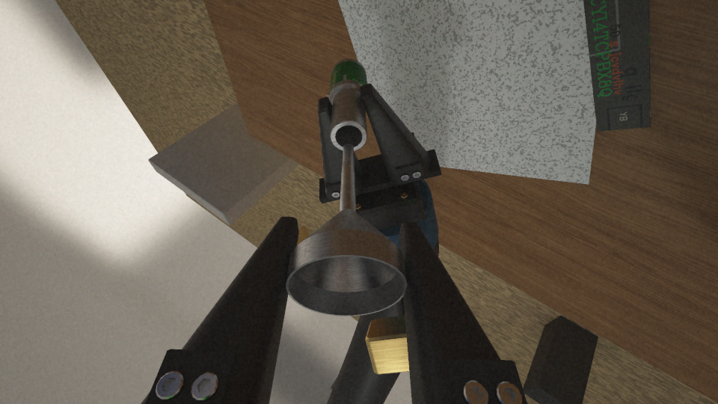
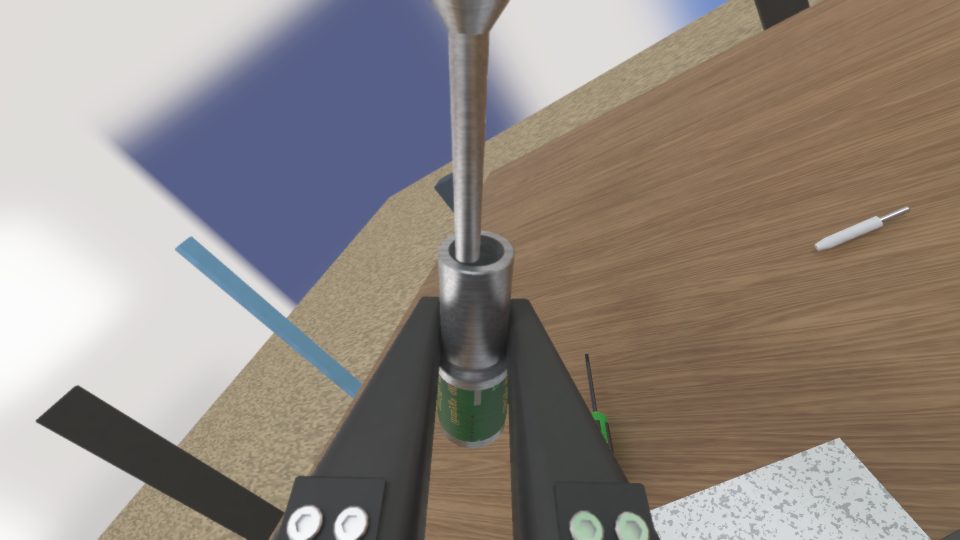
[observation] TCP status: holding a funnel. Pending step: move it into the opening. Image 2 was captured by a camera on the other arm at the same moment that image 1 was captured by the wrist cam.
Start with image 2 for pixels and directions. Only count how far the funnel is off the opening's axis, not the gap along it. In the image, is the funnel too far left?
Yes
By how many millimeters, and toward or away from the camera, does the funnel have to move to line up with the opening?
5.2 mm away from the camera.
